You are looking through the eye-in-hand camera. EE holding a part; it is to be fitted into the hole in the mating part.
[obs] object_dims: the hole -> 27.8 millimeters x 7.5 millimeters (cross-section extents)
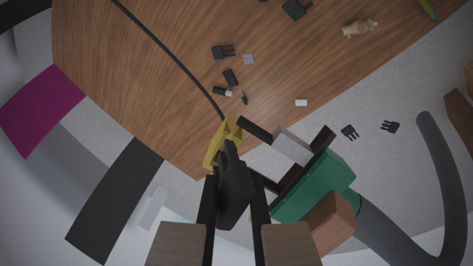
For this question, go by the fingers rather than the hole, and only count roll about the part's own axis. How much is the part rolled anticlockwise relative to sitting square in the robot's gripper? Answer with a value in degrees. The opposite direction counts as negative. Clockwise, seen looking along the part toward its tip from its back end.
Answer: -23
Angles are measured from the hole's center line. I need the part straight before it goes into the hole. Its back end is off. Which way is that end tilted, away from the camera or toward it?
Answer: Away from the camera.
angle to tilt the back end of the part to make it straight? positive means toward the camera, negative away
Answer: +2°
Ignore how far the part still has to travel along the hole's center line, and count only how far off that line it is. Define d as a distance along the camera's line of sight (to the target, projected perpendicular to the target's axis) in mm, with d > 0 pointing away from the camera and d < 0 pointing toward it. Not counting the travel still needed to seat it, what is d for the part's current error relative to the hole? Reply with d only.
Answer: -11
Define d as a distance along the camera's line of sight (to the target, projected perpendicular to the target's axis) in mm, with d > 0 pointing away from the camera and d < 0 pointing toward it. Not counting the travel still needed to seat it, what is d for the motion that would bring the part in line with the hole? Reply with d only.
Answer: 11
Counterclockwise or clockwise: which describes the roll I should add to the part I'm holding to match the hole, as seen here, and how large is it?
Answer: Clockwise, 8°.
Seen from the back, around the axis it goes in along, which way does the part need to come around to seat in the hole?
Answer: Clockwise
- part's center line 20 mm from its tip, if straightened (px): (219, 172)
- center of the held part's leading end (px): (222, 155)
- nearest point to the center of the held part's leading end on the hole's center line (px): (217, 169)
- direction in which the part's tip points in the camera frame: [-0.17, -0.46, 0.87]
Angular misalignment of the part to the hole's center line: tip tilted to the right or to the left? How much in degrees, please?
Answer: left, 13 degrees
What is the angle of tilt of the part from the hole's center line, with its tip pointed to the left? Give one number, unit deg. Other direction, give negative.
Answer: 13
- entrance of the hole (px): (221, 154)
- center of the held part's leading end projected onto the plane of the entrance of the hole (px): (225, 141)
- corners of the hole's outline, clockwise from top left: (225, 137), (234, 142), (217, 169), (208, 164)
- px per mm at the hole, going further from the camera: 1.1
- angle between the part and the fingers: 11 degrees
